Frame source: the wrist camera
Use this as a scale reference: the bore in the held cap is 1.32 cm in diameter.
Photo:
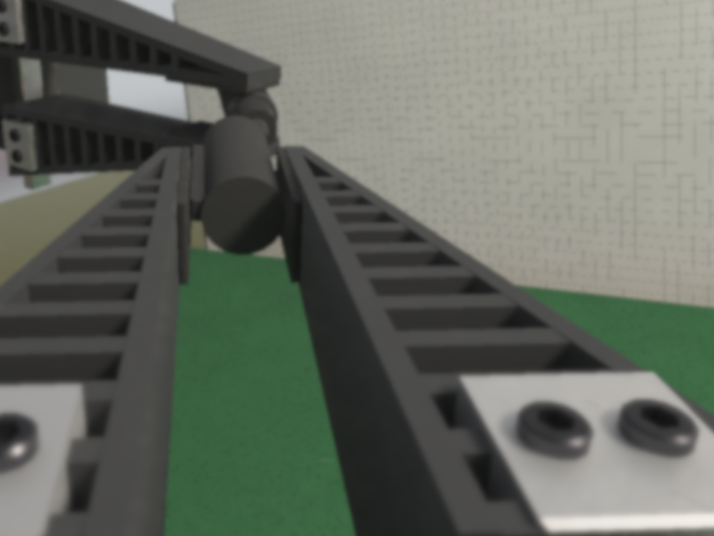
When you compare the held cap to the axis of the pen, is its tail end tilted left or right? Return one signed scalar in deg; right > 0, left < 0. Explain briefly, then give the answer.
Leading end at [234, 146]
30 mm back along its center line: [239, 187]
If it were straight, that would be at [244, 185]
The difference has a component of 5.7 px left
At about 4.8 px/mm, that's 5.7 / 4.8 = 1.2 mm
Its tail end leans asin(1.2 / 30) = 2° that way, so its leading end points right
Final answer: -2
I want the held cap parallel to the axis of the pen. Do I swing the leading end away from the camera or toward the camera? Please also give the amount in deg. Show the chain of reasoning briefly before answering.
If it were straight, the held cap would be seen about 16° from end-on
It's seen about 17° from end-on
Its tail end leans 17 - 16 = 1° away from the camera, so its leading end points toward the camera
Final answer: 1 degree away
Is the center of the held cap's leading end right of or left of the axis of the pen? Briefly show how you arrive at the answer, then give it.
Leading end at [234, 146], pen at [260, 138]
Gap along the axis ≈ 7.2 mm
Pushed straight on, it lands at [232, 139]
Its miss has a component of 26.6 px left
Scale that way ≈ 3.89 px/mm
Offset = 26.6 / 3.89 = 6.8 mm
Final answer: Left
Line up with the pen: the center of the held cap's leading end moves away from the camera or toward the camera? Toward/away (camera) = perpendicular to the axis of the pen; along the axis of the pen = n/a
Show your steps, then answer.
Leading end at [234, 146], pen at [260, 138]
Gap along the axis ≈ 7.2 mm
Pushed straight on, it lands at [232, 139]
Its miss has a component of 8.7 px toward the camera
Scale that way ≈ 3.74 px/mm
Offset = 8.7 / 3.74 = 2.3 mm
Final answer: Away
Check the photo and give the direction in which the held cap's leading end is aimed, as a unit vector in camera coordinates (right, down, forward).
[-0.03, -0.35, 0.94]
